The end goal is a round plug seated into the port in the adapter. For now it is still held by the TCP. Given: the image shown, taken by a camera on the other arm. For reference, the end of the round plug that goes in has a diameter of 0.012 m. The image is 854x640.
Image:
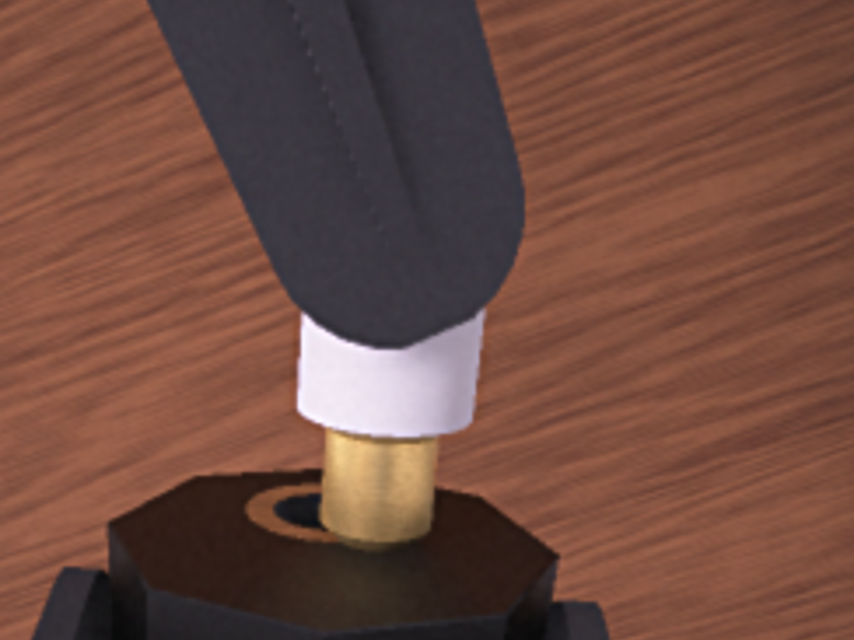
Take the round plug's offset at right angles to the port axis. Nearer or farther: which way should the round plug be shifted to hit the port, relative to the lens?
Farther
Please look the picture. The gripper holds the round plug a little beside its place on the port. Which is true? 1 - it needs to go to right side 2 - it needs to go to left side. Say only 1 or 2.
2
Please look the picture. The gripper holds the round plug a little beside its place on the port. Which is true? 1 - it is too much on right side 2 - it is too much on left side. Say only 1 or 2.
1
